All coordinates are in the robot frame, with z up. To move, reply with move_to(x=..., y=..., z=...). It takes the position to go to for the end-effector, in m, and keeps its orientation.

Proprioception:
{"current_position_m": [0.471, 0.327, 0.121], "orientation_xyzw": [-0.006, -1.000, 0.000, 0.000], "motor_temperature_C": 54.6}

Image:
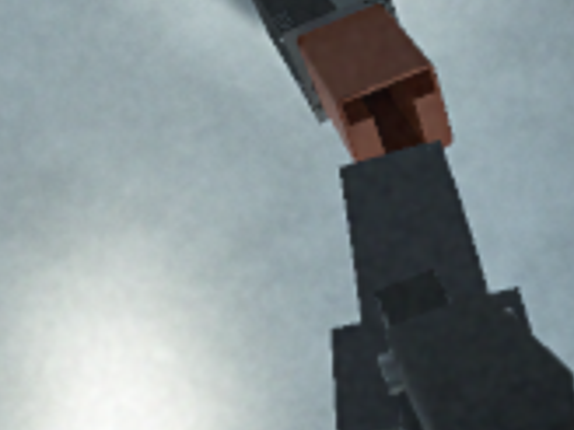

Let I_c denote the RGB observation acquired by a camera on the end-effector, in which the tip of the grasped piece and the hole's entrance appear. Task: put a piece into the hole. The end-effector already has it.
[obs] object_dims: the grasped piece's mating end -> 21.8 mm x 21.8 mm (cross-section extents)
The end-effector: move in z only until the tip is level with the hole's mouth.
move_to(x=0.471, y=0.327, z=0.095)
